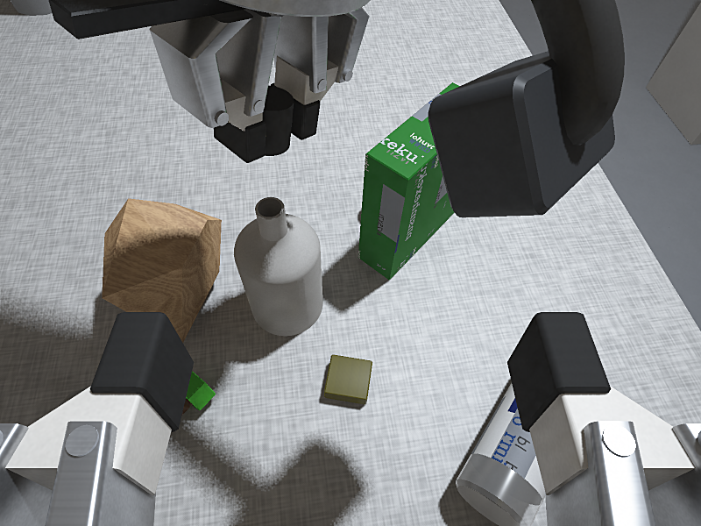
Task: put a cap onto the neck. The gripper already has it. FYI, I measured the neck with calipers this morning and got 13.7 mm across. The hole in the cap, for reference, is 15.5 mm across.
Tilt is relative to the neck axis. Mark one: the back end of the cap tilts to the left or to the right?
right
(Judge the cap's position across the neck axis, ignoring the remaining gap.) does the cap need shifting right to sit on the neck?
no
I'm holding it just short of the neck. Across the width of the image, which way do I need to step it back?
To the left.
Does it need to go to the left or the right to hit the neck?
left
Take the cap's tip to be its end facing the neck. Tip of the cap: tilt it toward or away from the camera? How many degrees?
Away, 7°
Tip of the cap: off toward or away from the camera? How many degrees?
Toward, 7°
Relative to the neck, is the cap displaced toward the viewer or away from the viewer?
Away from the viewer
